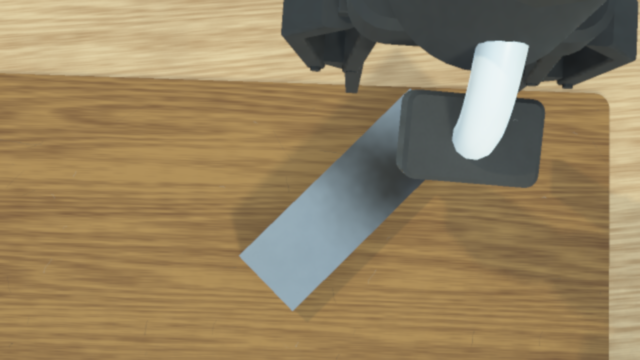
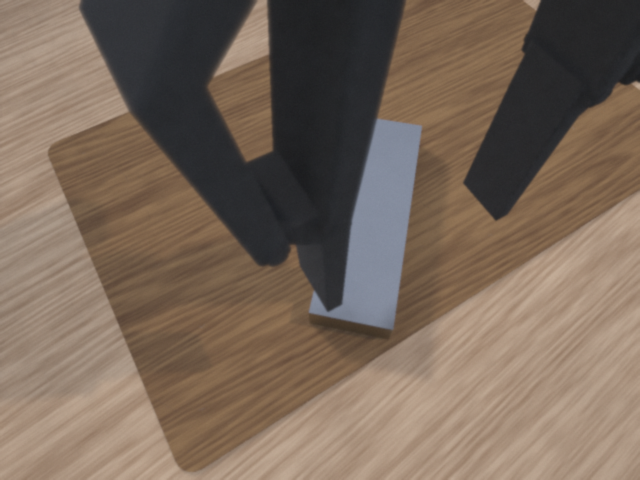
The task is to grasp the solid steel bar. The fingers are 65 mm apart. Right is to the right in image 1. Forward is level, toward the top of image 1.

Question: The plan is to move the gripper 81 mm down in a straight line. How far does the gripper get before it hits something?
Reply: All the way
